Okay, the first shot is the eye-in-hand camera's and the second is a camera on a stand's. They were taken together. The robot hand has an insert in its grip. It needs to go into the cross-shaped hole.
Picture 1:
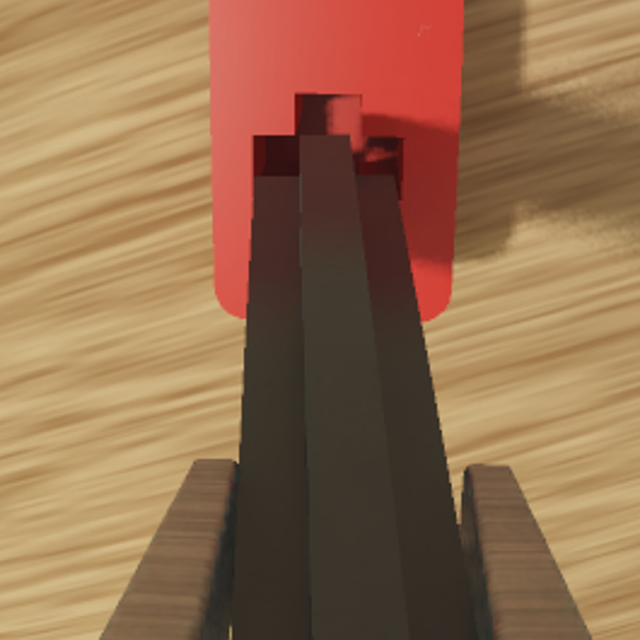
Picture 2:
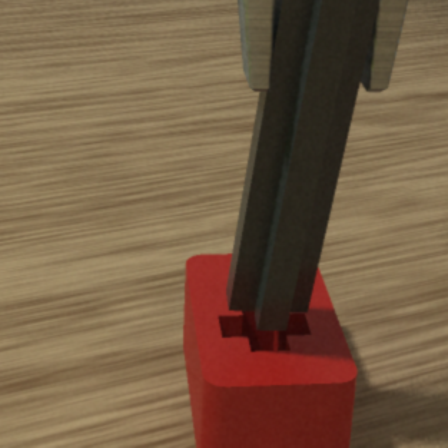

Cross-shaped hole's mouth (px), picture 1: (327, 167)
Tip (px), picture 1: (324, 197)
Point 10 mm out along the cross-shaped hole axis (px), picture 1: (325, 185)
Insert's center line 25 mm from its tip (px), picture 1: (330, 292)
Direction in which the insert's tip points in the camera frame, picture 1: [-0.04, -0.55, 0.84]
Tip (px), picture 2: (266, 301)
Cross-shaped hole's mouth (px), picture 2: (264, 325)
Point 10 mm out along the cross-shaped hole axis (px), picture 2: (266, 289)
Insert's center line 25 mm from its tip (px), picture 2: (282, 220)
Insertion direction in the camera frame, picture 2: [-0.05, 0.93, 0.36]
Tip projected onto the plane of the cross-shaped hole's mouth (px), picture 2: (264, 330)
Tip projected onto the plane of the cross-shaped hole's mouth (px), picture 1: (325, 183)

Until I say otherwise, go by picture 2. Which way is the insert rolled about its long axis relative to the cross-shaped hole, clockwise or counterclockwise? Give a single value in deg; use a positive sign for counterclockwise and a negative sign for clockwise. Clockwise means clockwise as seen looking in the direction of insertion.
0

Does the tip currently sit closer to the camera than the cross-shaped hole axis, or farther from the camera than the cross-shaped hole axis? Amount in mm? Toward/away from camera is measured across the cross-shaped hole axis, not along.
2.3 mm closer

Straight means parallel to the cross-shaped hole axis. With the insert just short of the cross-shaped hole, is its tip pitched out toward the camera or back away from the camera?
Back away from the camera

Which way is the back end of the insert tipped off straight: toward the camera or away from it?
The back end is tipped toward the camera.

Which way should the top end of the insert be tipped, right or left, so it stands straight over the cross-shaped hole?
It should be tipped left.
